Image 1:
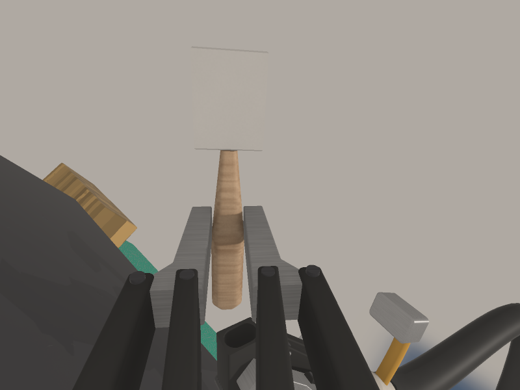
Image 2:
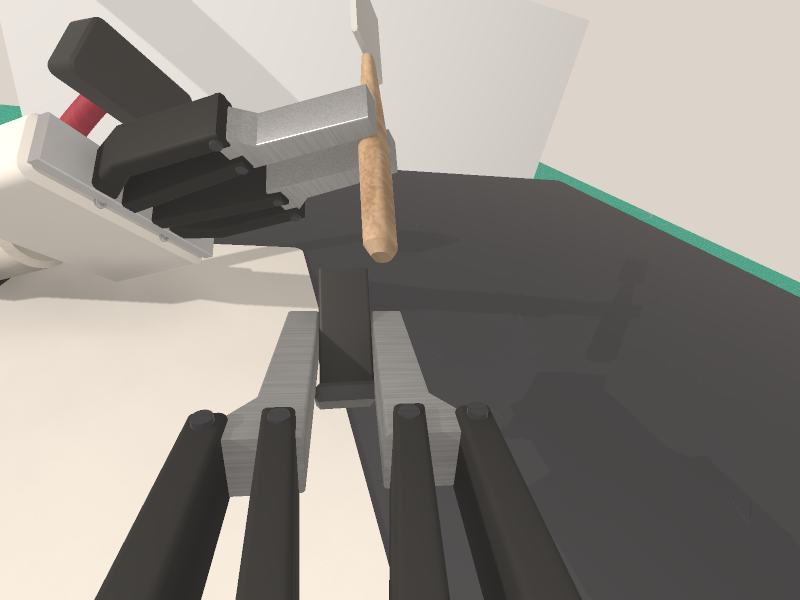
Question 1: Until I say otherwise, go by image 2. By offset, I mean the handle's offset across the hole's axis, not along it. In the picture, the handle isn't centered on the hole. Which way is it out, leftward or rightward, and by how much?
Rightward, 14.1 mm

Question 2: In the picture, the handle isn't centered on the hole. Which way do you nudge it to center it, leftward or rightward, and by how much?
Leftward, 14.1 mm

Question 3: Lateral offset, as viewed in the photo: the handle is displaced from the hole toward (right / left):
Right

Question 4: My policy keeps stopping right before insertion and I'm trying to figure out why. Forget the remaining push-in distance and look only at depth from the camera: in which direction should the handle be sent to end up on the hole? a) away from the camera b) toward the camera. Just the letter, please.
b
